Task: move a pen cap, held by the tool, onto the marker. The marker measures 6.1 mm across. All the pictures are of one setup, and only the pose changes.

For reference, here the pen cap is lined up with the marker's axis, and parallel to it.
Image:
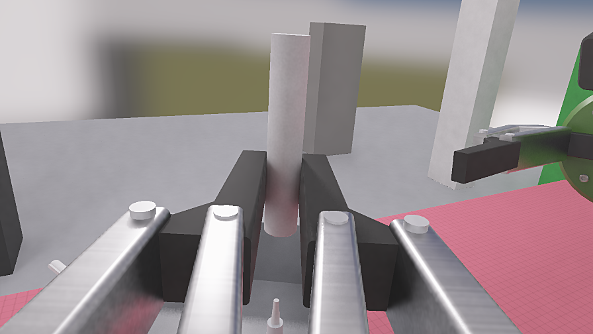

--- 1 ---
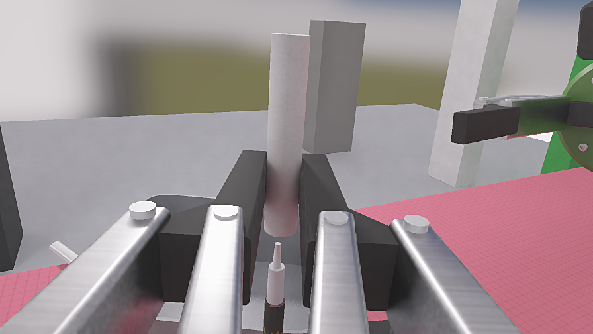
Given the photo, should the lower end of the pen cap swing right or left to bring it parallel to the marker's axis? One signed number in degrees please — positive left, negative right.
0

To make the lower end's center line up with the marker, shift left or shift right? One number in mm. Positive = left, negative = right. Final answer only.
+0.6

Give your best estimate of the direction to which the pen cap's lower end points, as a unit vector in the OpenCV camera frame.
[-0.06, 0.93, 0.35]

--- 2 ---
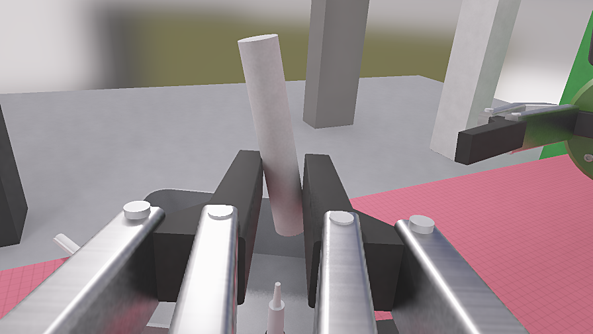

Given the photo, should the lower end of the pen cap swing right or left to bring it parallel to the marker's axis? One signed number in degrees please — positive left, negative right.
+12

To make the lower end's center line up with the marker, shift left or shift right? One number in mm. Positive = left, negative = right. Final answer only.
+3.3

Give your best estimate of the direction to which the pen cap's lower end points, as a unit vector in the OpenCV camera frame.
[0.14, 0.89, 0.42]

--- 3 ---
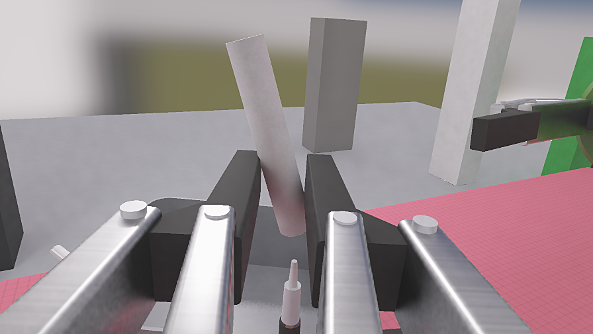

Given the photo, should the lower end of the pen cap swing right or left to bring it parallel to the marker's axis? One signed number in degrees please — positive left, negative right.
+17

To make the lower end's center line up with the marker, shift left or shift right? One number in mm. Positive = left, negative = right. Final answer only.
-0.3

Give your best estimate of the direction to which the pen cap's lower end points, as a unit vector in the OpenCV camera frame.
[0.23, 0.91, 0.34]

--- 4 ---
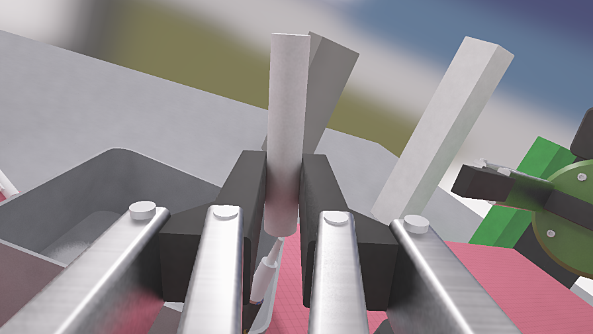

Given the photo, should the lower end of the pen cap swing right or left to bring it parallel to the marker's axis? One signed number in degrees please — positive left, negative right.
+19

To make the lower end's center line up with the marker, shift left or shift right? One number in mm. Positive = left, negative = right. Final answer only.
-1.4

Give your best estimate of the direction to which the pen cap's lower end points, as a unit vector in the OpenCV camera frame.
[-0.06, 0.93, 0.35]

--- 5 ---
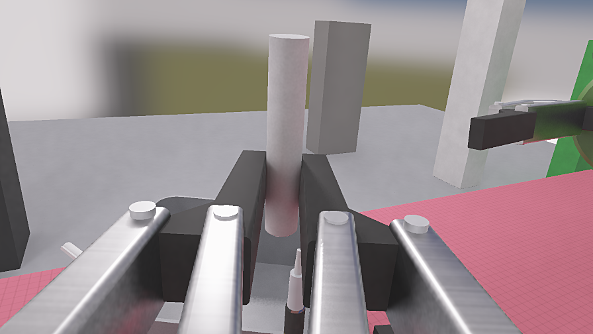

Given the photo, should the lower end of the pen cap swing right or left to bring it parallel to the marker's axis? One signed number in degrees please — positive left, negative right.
0

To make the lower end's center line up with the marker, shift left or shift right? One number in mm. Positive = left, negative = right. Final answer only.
-6.6

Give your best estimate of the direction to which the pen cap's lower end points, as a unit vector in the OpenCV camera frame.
[-0.05, 0.91, 0.42]

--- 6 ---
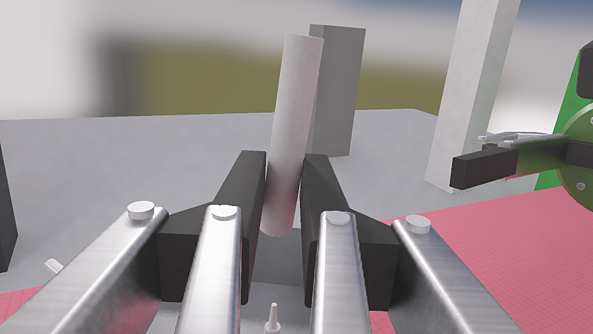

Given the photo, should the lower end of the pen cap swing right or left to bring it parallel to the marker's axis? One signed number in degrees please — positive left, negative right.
-4

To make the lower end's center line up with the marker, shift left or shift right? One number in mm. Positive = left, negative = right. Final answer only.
-1.3

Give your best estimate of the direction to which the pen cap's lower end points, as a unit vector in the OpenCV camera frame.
[-0.15, 0.93, 0.33]

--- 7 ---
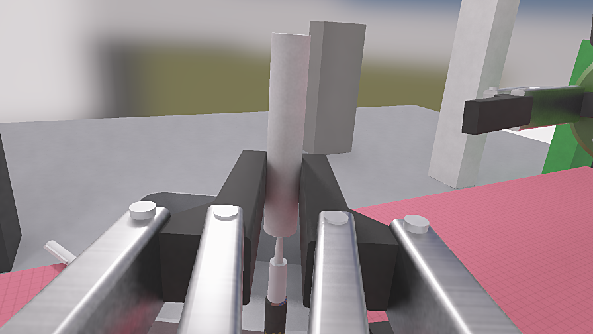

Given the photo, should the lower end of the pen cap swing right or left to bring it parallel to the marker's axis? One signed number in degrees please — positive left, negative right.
0

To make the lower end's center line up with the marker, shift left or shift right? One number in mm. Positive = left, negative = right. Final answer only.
0.0

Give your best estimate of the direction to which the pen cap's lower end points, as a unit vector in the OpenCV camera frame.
[-0.06, 0.94, 0.34]
